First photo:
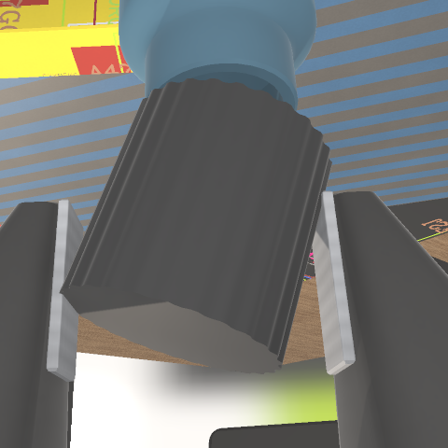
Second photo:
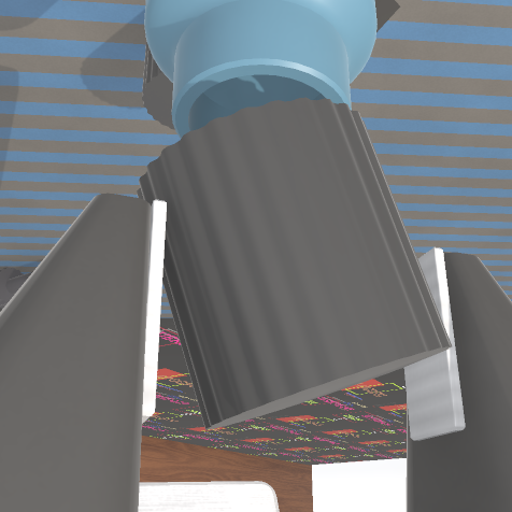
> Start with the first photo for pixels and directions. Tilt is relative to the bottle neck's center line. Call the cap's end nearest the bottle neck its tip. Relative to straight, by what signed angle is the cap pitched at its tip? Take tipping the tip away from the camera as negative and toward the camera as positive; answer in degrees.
-3°
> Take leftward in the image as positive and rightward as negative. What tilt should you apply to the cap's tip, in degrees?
19°
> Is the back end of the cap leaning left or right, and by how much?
Left, 19°
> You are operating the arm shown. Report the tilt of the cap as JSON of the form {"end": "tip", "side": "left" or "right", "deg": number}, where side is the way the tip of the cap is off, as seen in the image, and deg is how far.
{"end": "tip", "side": "right", "deg": 19}
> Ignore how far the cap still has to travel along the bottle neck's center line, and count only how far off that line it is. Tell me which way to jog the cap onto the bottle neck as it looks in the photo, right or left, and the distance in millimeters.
Left, 1.2 millimeters
